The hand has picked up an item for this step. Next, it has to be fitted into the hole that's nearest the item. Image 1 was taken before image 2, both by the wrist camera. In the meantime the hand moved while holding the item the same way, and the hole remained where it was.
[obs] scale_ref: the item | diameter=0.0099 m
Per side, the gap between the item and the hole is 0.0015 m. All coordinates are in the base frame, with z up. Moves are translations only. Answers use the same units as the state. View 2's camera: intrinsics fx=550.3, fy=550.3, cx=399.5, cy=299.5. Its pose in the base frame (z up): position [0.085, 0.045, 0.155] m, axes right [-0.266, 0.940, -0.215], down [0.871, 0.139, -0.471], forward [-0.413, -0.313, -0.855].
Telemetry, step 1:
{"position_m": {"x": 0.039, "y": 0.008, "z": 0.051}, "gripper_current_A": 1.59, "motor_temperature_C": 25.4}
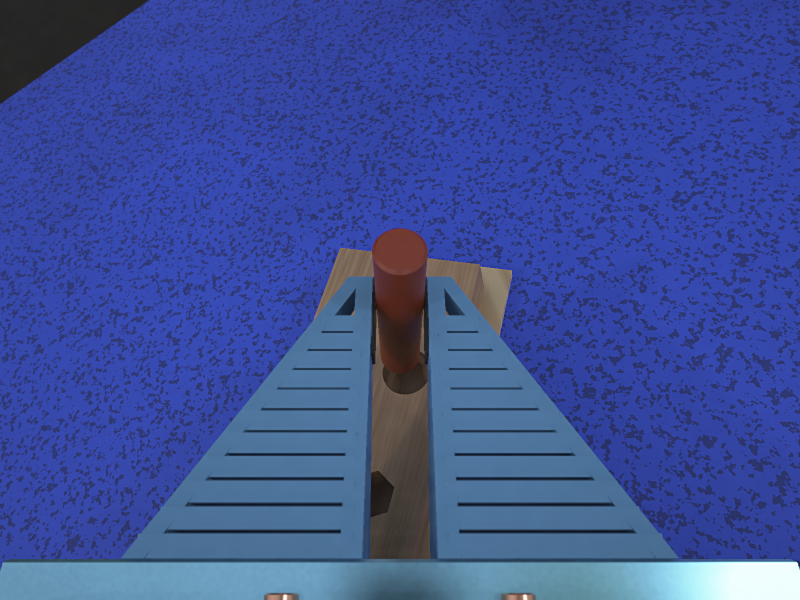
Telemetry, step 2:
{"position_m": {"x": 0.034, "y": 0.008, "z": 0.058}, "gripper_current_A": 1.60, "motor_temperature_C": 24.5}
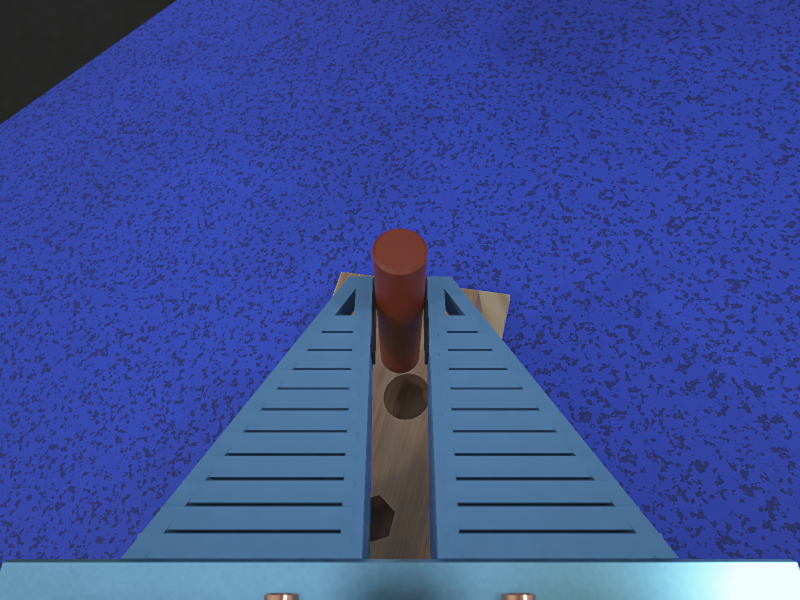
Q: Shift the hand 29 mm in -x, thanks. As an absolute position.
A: {"x": 0.005, "y": 0.008, "z": 0.058}

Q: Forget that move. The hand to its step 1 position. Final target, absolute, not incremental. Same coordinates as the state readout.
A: {"x": 0.039, "y": 0.008, "z": 0.051}
